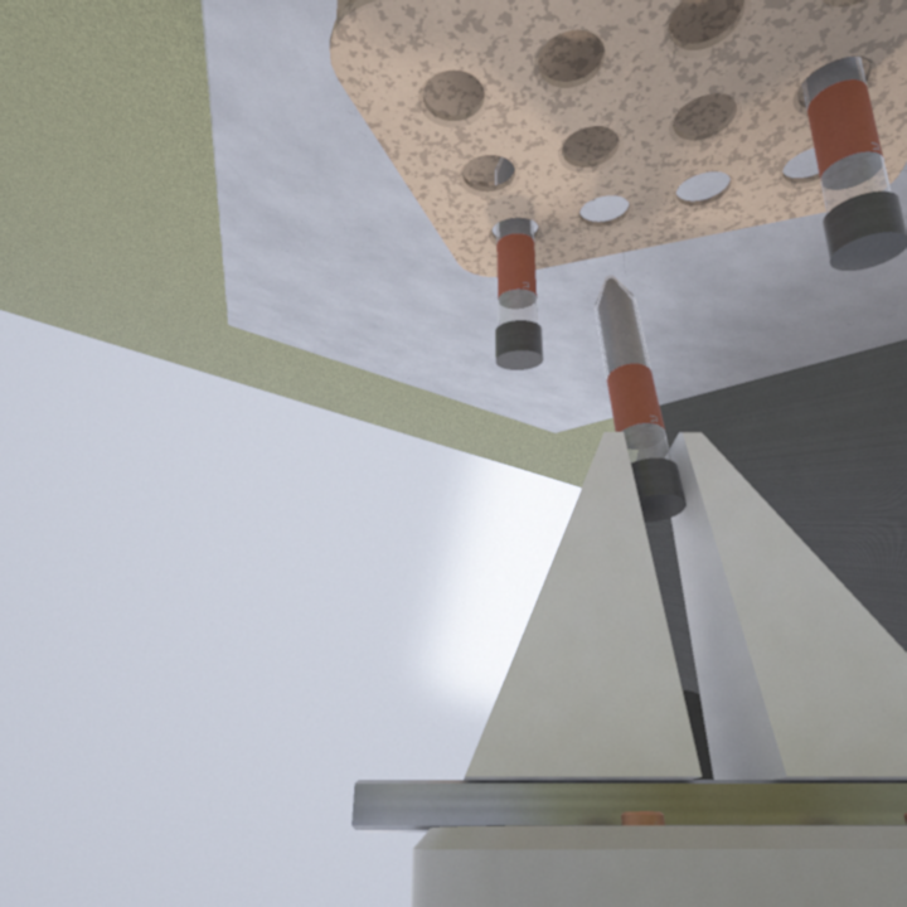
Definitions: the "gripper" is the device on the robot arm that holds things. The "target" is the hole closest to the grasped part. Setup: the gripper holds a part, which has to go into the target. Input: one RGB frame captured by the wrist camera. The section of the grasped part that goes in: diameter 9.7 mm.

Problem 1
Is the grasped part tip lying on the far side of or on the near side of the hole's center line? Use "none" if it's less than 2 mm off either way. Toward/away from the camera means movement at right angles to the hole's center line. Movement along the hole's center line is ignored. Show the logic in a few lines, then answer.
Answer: Tip at (609, 278), hole at (604, 214)
Gap along the axis ≈ 14.8 mm
Pushed straight in, it lands at (605, 227)
Its miss has a component of 12.7 px to the far side
Scale that way ≈ 2.43 px/mm
Offset = 12.7 / 2.43 = 5.2 mm
Answer: Far side

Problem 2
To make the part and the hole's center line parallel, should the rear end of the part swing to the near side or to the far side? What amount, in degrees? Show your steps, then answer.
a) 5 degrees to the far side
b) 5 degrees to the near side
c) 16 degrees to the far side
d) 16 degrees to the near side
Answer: If it were straight, the part would be seen about 60° from end-on
It's seen about 44° from end-on
Its rear end leans 60 - 44 = 16° to the near side, so its tip points to the far side
Answer: c

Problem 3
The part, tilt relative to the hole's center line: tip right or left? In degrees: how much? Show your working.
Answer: Tip at (609, 278)
50 mm back along its center line: (643, 449)
If it were straight, that would be at (625, 475)
The difference has a component of 18.9 px right
At about 4.85 px/mm, that's 18.9 / 4.85 = 3.9 mm
Its rear end leans asin(3.9 / 50) = 4° that way, so its tip points left
Answer: Left, 4 degrees

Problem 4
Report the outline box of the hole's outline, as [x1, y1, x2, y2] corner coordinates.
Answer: [579, 198, 629, 229]

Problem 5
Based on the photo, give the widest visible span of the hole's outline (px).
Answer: 51 px

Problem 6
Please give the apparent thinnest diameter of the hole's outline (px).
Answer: 30 px

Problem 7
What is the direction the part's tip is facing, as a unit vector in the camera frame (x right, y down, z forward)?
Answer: [0.00, -0.85, 0.53]

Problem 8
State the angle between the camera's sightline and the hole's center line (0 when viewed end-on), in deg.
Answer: 54 degrees
